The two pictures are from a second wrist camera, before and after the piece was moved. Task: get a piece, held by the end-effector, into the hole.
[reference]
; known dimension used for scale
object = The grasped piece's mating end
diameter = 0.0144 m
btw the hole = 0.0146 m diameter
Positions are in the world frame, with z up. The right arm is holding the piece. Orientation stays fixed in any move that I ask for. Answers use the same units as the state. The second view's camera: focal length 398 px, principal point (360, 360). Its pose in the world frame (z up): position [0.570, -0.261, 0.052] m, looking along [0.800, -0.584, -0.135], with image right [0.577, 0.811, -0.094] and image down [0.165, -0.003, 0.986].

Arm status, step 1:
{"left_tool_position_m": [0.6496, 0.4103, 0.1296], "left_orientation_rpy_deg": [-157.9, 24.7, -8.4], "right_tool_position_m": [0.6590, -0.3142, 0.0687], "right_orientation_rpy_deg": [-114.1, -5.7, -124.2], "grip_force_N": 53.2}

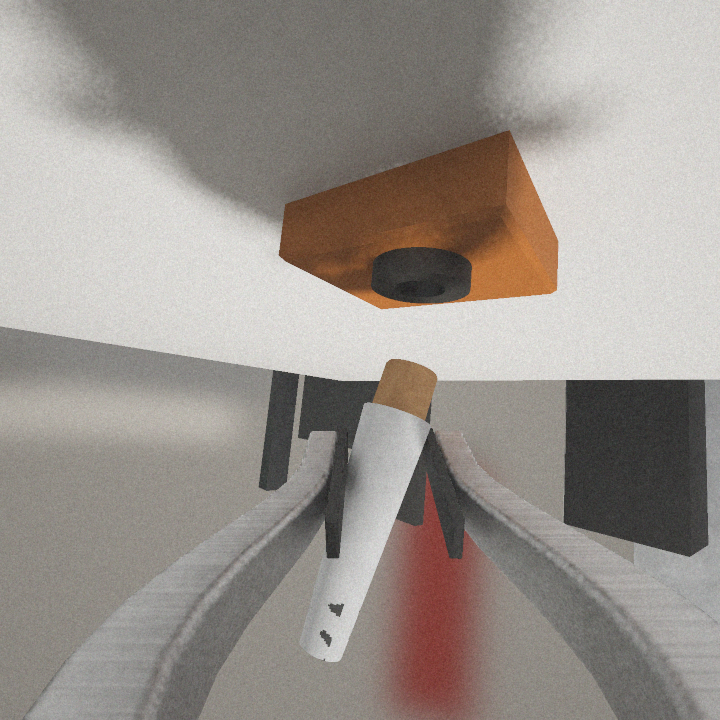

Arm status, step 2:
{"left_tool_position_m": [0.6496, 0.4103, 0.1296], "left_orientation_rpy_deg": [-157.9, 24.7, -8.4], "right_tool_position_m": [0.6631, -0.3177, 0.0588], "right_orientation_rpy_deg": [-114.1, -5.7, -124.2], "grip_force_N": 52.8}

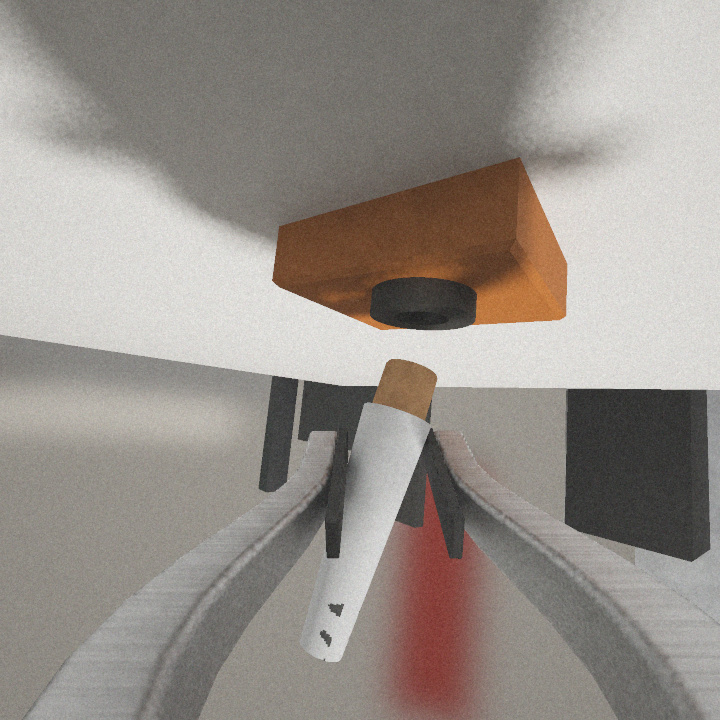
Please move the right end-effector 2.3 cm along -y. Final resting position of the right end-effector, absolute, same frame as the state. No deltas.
[0.6631, -0.3407, 0.0588]
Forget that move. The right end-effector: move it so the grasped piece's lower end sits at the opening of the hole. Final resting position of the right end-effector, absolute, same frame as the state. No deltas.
[0.6634, -0.3162, 0.0447]
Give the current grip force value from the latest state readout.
52.8 N
